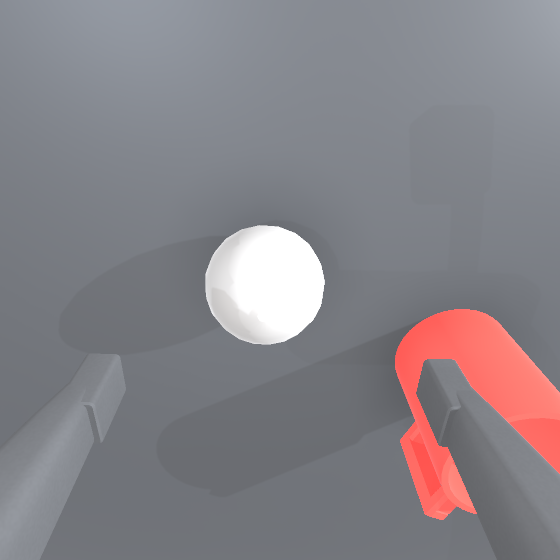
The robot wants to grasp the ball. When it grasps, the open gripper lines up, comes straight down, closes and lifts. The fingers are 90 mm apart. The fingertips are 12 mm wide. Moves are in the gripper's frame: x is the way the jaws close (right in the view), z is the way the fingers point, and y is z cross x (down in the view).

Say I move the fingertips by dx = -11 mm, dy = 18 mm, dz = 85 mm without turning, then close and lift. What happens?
It's held firmly, and lifts cleanly.

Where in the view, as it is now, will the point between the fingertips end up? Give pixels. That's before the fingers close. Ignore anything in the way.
(250, 290)

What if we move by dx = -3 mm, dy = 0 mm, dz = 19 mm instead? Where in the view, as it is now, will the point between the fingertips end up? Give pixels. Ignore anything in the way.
(262, 337)

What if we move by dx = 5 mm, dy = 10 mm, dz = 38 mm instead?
(286, 330)

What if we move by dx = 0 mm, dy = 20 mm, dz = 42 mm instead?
(271, 345)

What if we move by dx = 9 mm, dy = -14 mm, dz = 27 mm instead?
(300, 291)

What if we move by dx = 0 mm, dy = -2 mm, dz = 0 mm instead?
(273, 369)

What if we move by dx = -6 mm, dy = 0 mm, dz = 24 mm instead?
(256, 329)
